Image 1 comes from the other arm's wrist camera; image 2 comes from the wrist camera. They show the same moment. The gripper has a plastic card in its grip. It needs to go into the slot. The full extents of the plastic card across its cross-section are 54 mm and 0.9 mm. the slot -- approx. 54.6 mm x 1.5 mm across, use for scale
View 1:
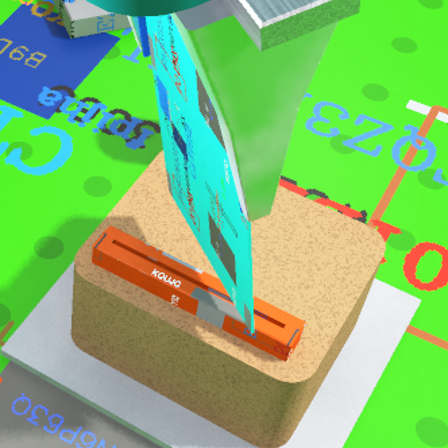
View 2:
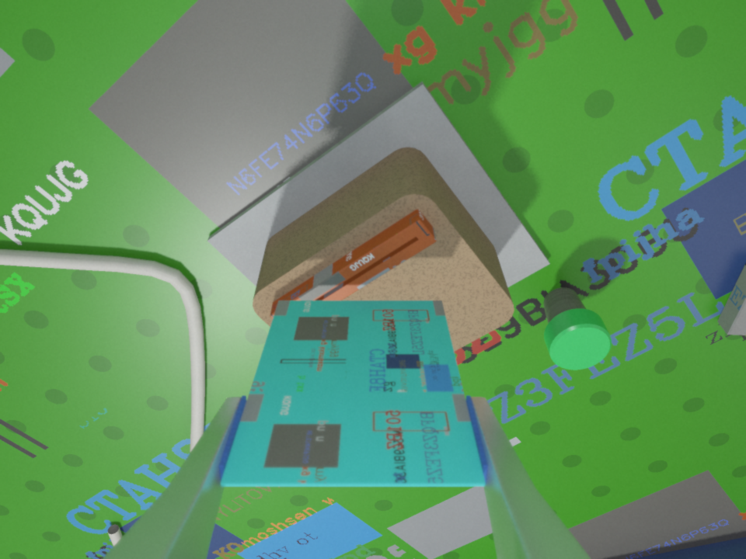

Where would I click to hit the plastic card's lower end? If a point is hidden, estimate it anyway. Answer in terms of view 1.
(209, 258)
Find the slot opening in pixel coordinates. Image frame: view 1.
(196, 282)
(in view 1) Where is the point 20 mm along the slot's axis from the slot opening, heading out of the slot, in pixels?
(204, 236)
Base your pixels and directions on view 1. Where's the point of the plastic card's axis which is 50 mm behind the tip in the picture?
(198, 144)
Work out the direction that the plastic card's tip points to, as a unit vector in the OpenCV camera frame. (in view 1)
[0.19, 0.58, 0.80]
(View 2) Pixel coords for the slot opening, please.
(349, 280)
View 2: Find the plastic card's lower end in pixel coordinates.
(360, 301)
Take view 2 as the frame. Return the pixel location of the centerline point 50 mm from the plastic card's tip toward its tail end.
(356, 386)
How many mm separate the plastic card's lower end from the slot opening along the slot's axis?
4.8 mm
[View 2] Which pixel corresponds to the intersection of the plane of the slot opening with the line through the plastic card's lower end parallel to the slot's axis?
(360, 292)
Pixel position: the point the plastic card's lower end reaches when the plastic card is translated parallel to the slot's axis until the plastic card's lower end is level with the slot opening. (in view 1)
(207, 268)
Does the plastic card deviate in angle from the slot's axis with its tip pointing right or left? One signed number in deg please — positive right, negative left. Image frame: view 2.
1.1
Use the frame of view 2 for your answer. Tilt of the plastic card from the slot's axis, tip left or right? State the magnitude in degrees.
right, 1.1°
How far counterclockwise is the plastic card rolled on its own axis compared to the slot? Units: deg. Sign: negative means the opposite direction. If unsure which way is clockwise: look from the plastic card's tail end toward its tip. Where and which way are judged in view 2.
-37.0
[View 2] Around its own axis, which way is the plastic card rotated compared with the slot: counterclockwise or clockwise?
clockwise
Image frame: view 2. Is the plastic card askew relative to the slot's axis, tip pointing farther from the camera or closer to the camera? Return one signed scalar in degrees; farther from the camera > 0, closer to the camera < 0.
11.4
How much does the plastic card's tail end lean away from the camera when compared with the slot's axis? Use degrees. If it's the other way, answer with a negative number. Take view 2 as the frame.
-11.4
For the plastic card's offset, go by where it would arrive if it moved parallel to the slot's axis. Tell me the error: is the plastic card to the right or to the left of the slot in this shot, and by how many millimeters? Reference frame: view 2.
To the right, 3.6 millimeters
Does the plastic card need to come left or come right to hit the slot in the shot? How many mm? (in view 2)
Left, 3.6 mm
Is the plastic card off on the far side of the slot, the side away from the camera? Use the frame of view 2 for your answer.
Yes
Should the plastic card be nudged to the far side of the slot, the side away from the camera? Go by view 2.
No
